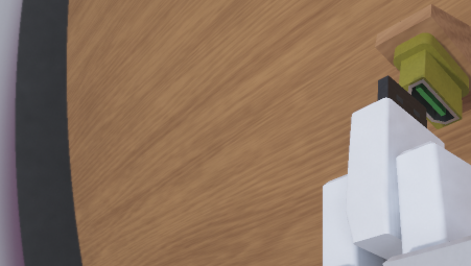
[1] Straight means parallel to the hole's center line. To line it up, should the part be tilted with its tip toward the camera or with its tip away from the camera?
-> Tilt it 5° with its tip away from the camera.

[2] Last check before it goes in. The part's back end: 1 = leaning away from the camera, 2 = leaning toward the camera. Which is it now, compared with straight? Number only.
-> 1

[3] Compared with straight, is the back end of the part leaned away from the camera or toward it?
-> Away from the camera

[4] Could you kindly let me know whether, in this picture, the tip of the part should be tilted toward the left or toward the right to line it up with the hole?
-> The tip should be tilted toward the right.

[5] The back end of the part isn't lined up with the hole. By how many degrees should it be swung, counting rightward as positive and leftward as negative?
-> -5°

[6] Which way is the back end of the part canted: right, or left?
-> It's canted right.

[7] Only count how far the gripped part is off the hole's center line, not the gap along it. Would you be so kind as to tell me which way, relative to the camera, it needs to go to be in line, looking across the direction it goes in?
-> Away from the camera

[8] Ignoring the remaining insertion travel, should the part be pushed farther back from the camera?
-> Yes.

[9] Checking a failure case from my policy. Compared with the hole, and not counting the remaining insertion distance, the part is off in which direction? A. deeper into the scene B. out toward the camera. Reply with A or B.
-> B

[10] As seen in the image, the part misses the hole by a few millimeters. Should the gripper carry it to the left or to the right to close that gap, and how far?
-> To the right, 7 mm

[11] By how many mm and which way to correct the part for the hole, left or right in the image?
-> 7 mm right
